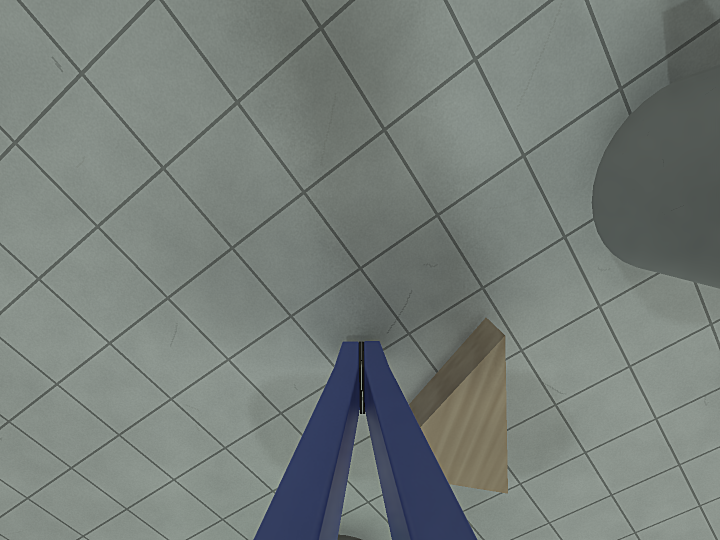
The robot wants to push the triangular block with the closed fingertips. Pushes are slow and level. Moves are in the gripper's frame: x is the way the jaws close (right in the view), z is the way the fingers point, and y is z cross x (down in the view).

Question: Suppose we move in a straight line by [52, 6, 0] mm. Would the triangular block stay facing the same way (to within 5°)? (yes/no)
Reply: no
